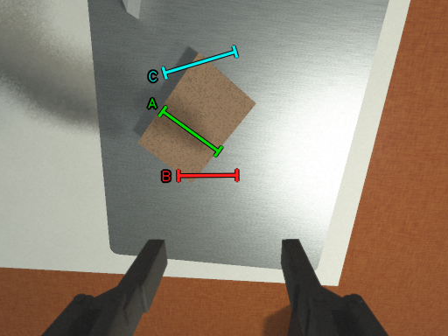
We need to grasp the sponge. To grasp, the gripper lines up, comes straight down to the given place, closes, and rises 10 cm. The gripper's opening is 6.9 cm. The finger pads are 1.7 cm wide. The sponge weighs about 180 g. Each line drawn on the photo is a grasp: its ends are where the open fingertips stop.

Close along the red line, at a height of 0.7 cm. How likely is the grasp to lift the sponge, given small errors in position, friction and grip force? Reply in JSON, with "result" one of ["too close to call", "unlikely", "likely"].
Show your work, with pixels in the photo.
Open fingertips: (178, 175) and (237, 175)
Way in: clear.
The fingers overlap it by 2.3 cm from their tips.
They meet a corner or a slope.
That's too steep for friction to hold.
Answer: {"result": "unlikely"}
